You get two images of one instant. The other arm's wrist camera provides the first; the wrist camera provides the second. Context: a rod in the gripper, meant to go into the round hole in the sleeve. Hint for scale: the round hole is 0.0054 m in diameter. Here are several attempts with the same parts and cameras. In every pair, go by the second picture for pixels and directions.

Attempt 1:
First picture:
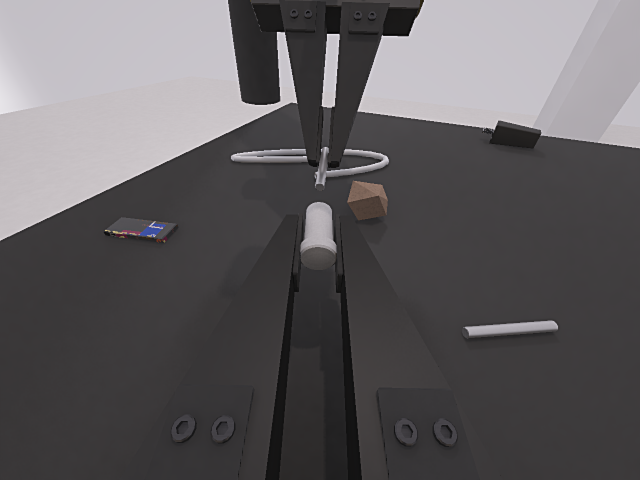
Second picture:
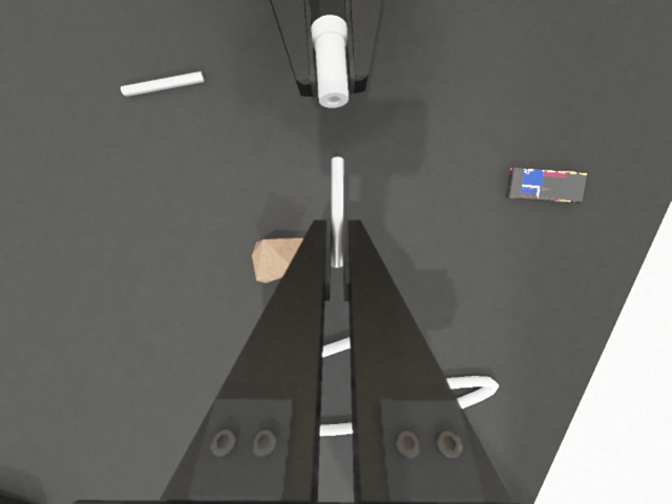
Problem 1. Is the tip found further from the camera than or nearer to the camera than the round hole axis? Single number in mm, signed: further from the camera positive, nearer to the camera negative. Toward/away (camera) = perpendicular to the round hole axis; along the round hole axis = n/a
+1.4
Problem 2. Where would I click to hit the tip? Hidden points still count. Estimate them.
(337, 158)

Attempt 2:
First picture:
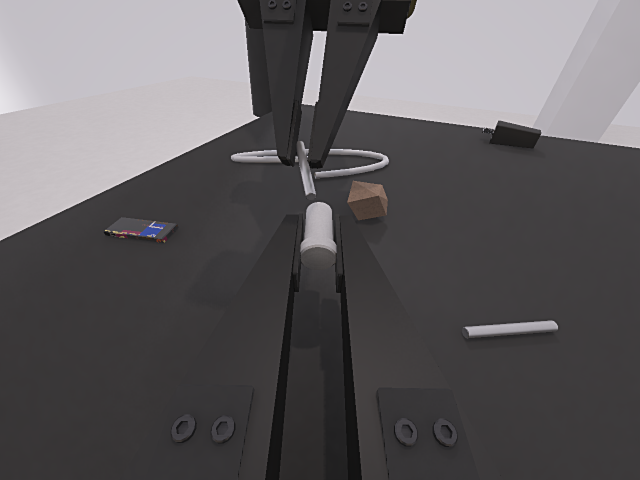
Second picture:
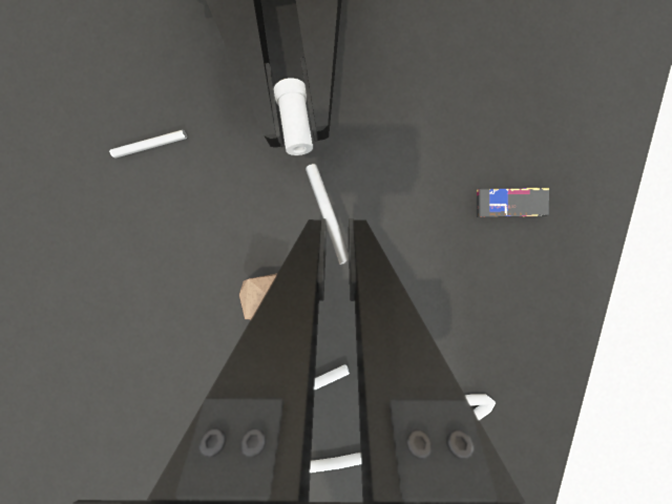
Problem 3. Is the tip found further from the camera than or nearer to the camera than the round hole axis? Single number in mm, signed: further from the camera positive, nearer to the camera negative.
-2.3
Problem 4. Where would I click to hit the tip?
(311, 167)

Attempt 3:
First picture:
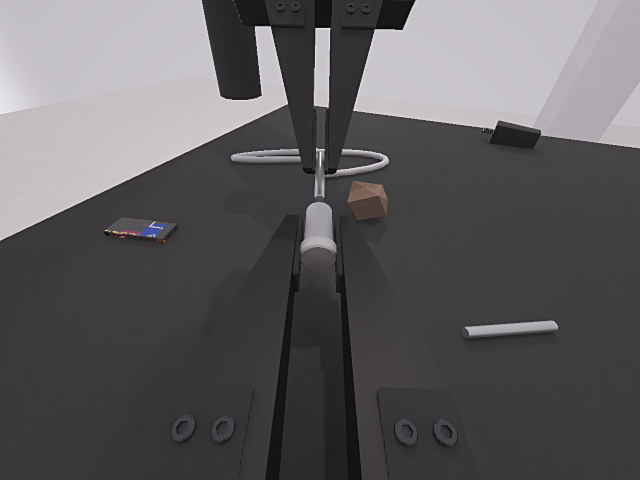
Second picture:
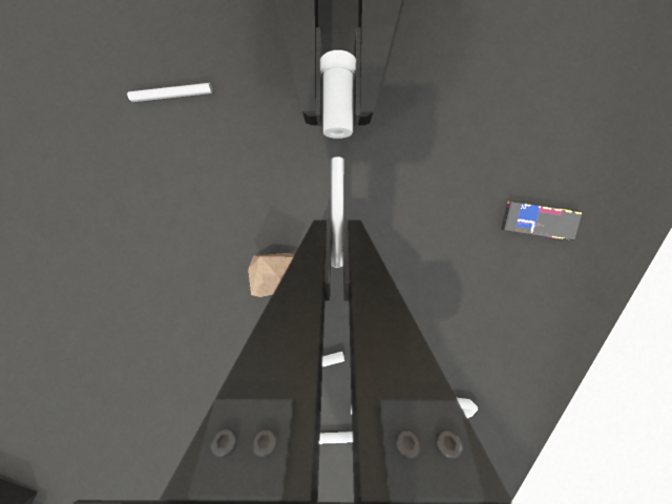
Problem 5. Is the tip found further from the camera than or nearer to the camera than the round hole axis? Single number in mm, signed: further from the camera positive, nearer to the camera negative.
0.0
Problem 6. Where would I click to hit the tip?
(337, 158)

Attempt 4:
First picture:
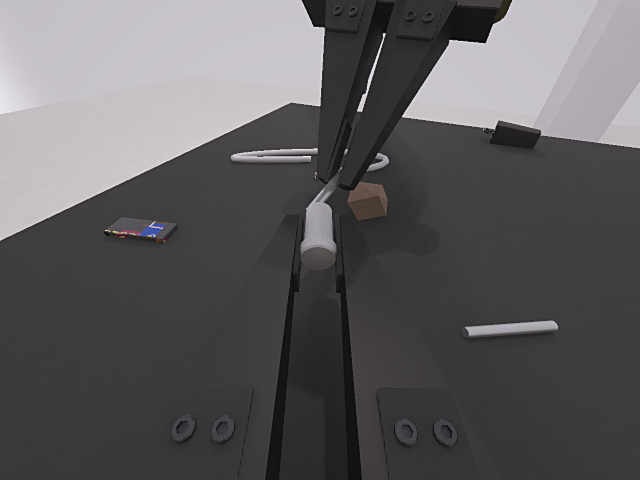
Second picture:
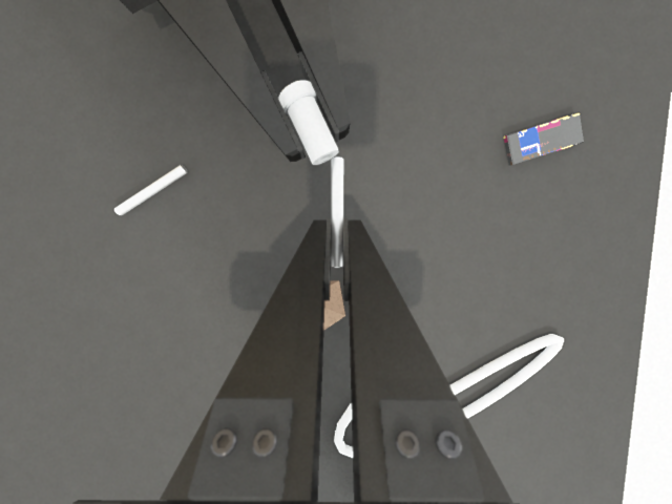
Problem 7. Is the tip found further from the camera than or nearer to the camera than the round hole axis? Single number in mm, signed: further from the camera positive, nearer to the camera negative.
+2.3
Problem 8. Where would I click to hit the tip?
(337, 158)
